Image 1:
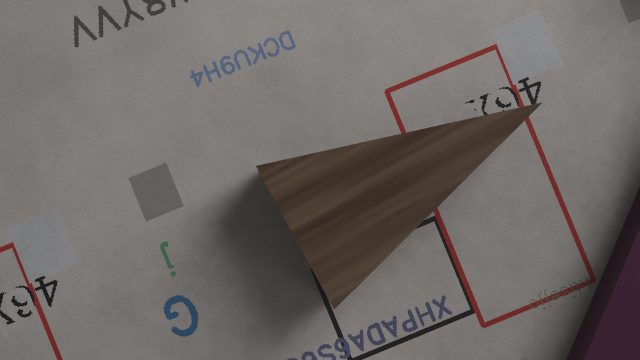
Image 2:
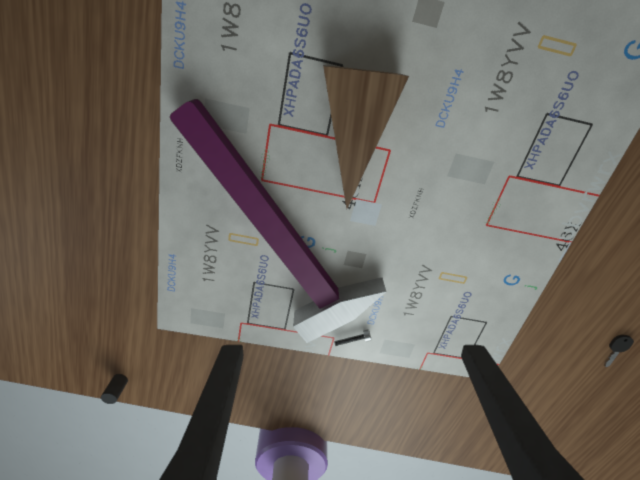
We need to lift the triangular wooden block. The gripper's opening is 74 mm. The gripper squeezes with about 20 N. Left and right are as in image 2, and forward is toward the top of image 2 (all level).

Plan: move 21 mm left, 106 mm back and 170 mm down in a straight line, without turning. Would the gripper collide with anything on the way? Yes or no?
No
